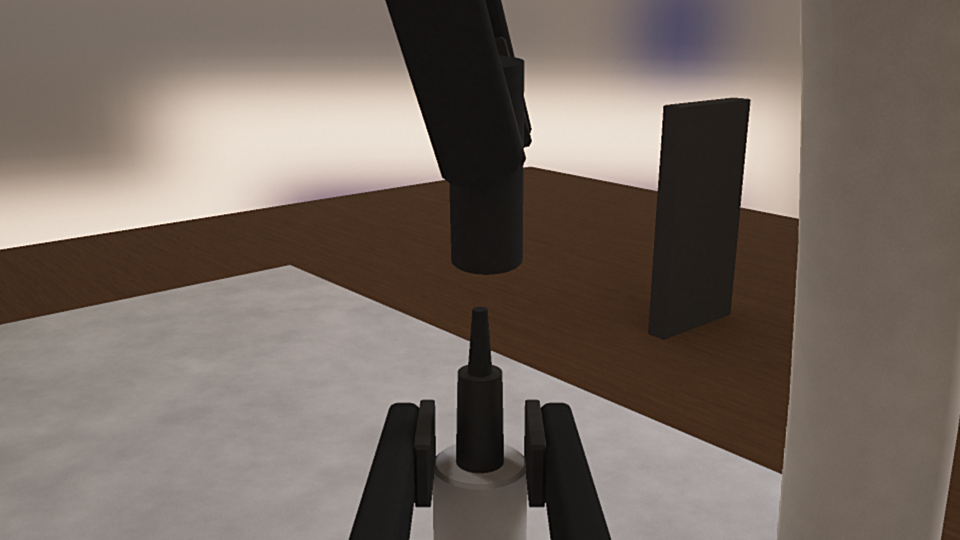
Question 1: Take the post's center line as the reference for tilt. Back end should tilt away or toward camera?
away
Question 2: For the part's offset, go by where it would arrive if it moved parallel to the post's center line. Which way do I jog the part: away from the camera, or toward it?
away
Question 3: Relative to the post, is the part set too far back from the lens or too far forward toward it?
Too far forward toward the lens, 2.5 mm.
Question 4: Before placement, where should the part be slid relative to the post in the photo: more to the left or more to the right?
It should be slid more to the left.
